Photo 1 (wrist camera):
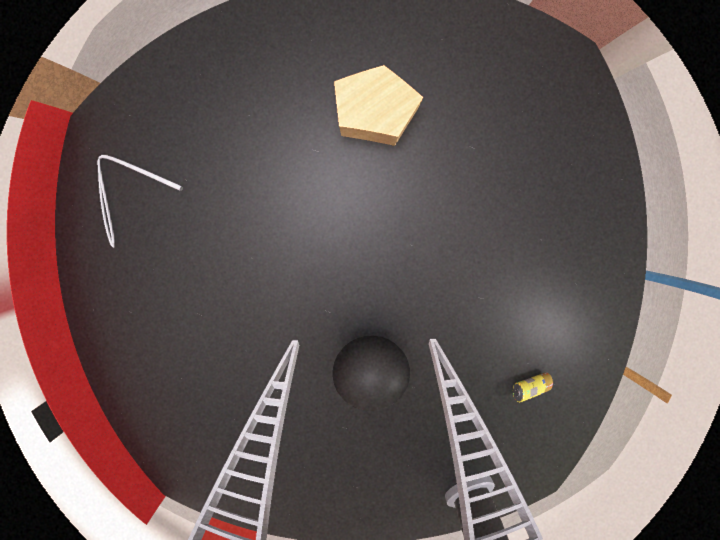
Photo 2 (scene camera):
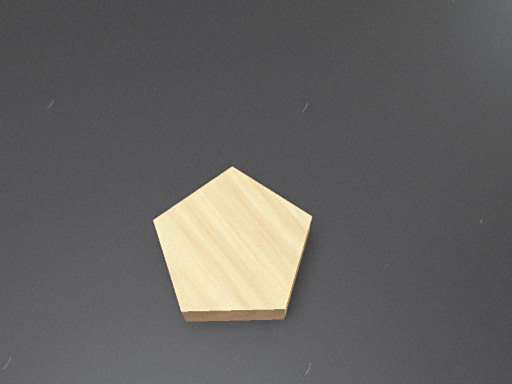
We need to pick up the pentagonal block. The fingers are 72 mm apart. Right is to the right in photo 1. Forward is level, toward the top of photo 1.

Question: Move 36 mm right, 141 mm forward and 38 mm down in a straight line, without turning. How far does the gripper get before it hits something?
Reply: All the way
